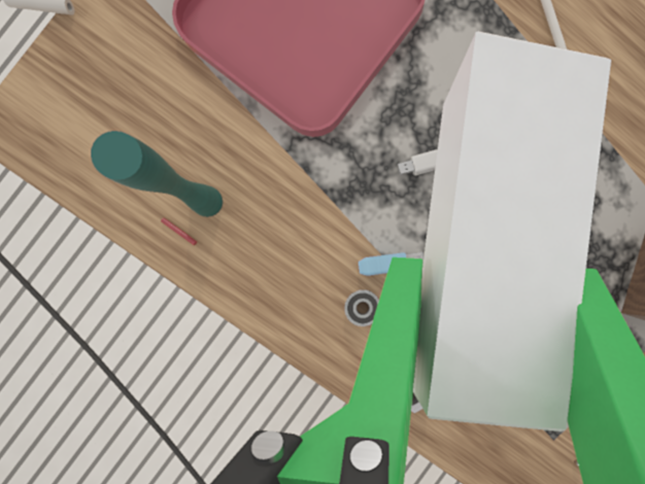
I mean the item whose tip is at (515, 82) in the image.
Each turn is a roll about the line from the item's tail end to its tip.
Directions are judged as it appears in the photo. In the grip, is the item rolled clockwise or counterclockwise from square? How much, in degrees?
11.0° clockwise
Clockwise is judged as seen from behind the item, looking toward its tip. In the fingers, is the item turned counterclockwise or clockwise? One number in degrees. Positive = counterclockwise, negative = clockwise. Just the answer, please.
-11.0
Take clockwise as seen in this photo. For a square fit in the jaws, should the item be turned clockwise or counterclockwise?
Counterclockwise
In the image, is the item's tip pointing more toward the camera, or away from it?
Away
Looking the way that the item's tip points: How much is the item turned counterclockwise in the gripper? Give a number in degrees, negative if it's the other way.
-11.0
